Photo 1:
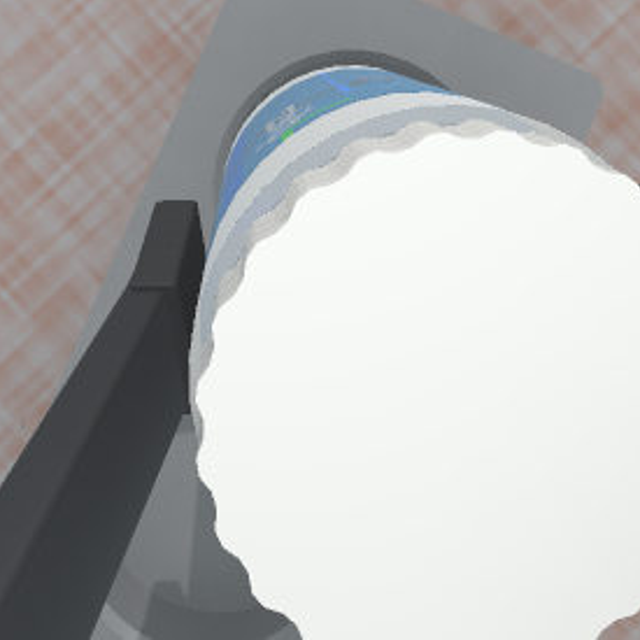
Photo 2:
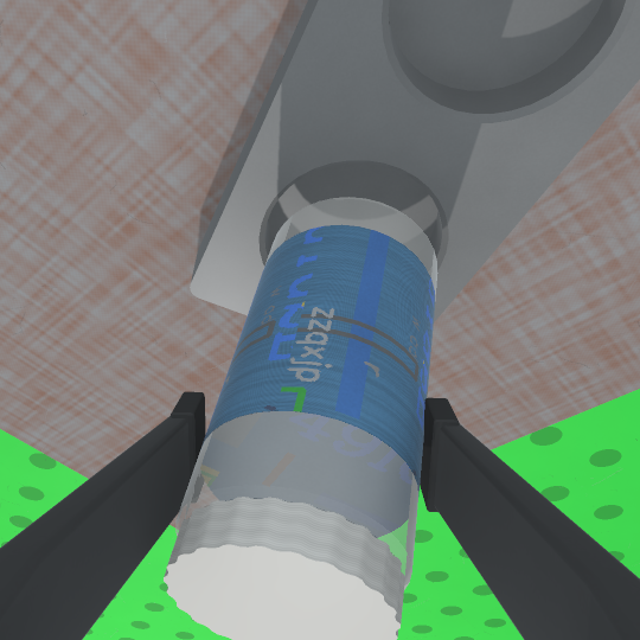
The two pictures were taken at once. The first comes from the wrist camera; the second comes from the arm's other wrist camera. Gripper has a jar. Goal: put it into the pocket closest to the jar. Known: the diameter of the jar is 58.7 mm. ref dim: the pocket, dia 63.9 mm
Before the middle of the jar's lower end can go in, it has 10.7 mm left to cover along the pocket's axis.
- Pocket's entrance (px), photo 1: (352, 188)
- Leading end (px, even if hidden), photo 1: (349, 190)
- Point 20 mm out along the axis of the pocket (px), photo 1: (348, 204)
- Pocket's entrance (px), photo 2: (352, 245)
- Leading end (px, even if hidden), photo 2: (352, 266)
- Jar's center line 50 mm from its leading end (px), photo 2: (331, 366)
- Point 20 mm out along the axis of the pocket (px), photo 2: (353, 280)
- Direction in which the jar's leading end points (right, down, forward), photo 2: [0.22, -0.72, 0.65]
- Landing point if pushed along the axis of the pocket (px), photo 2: (352, 248)
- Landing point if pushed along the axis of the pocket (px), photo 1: (352, 183)

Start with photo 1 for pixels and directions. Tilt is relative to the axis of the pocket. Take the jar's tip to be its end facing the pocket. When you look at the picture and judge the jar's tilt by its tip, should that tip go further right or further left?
The tip should go further right.

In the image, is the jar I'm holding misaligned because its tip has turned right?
No

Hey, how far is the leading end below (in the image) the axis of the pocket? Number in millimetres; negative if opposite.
-1

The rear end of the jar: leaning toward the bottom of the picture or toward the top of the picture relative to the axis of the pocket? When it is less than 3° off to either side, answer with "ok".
ok

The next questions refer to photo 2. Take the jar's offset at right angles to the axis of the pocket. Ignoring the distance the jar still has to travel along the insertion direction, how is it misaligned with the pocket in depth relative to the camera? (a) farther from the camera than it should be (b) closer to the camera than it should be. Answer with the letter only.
a

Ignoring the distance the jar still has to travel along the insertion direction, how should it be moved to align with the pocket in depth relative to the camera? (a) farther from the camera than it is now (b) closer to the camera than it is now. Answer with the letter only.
b
